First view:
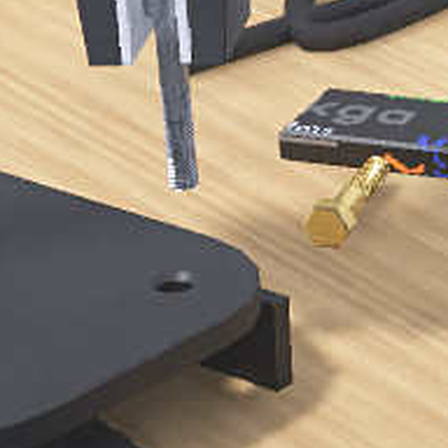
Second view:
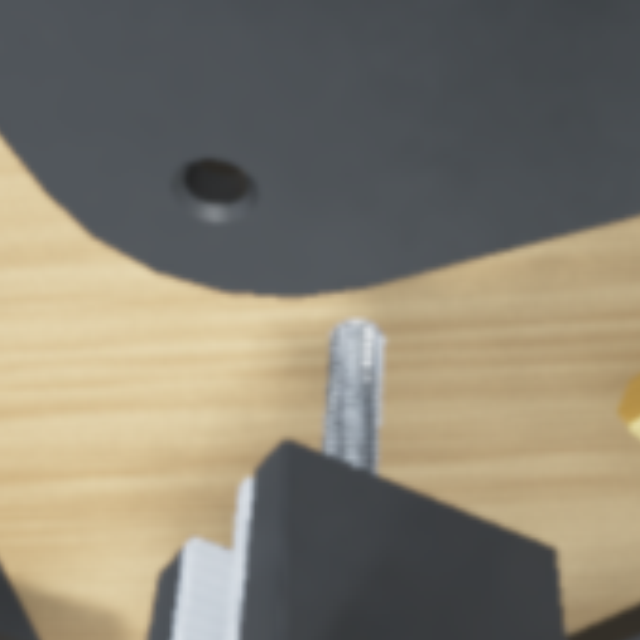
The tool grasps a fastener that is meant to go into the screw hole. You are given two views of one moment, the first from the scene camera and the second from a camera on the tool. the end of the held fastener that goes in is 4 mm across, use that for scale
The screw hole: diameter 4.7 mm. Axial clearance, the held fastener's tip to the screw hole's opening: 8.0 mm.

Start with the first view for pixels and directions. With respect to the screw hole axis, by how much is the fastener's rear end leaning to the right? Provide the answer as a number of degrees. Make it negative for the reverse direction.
-1.8

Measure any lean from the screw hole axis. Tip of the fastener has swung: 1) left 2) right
2

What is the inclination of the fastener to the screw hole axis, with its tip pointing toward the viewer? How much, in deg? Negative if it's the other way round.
2.2

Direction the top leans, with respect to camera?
Away from the camera.

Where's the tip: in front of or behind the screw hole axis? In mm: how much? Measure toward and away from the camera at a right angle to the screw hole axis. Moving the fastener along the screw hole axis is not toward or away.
behind, 12.5 mm

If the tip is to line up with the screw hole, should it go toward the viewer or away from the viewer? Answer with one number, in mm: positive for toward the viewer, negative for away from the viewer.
12.5
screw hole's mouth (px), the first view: (174, 282)
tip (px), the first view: (184, 185)
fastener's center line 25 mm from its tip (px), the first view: (167, 4)
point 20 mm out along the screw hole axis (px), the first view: (165, 137)
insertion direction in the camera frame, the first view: [-0.01, 0.94, 0.35]
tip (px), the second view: (356, 336)
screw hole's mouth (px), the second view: (214, 190)
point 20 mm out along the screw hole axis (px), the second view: (173, 398)
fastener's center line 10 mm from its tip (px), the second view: (350, 442)
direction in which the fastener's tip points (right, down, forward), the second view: [0.00, -0.73, 0.68]
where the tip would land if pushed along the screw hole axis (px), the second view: (366, 258)
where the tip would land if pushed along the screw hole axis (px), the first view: (187, 241)
